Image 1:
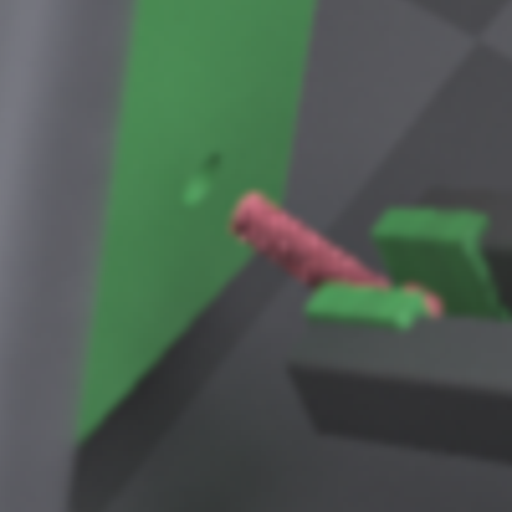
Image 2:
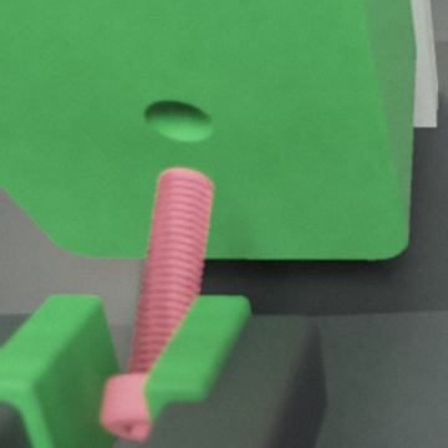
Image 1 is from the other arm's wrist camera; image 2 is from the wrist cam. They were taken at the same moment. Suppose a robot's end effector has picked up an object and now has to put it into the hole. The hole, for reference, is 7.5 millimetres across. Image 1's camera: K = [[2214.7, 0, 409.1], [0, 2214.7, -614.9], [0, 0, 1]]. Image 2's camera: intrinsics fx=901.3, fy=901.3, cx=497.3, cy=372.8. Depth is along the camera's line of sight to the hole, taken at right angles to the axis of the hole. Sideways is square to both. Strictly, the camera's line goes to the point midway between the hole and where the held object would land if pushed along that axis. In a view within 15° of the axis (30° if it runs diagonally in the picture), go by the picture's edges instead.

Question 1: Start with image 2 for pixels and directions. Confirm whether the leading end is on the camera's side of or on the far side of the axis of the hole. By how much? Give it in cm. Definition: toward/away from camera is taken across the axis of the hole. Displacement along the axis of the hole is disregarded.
0.18 cm to the far side
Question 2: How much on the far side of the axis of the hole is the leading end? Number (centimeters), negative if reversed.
0.18
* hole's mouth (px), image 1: x=202, y=179
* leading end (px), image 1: x=243, y=213
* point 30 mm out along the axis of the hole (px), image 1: x=386, y=306
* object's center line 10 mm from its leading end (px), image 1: x=303, y=254
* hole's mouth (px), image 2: x=179, y=121
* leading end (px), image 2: x=186, y=182
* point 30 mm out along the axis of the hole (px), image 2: x=140, y=371
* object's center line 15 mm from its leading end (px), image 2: x=168, y=304
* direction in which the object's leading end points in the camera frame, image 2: [0.01, -0.93, 0.35]
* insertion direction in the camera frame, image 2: [0.01, -0.93, 0.35]
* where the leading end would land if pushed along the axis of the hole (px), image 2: x=193, y=133
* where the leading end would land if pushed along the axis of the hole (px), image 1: x=205, y=186
